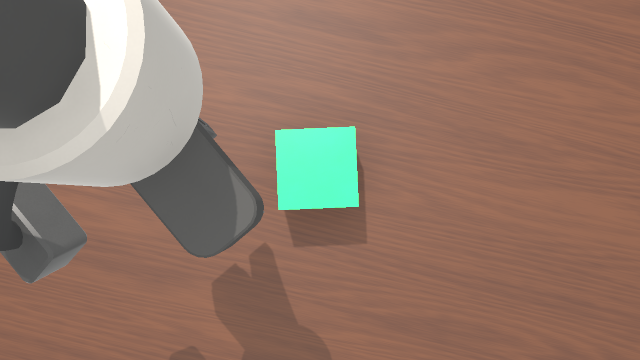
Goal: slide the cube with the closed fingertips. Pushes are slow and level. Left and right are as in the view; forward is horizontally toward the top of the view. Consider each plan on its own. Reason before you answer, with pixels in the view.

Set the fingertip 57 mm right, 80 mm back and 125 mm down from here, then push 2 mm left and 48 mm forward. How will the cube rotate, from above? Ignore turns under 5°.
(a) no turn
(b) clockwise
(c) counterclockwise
Center of mass: (317, 170)
Path: (299, 248) to (296, 191)
Looking along the push, its line passes 18 mm left of the center of mass.
Pushing on the left turns it clockwise.
Answer: b

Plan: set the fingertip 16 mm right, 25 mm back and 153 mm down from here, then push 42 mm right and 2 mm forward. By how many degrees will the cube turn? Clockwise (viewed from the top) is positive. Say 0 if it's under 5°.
Center of mass: (317, 170)
Path: (255, 185) to (302, 182)
Looking along the push, its line passes 9 mm right of the center of mass.
Pushing on the right turns it counterclockwise.
Answer: -18
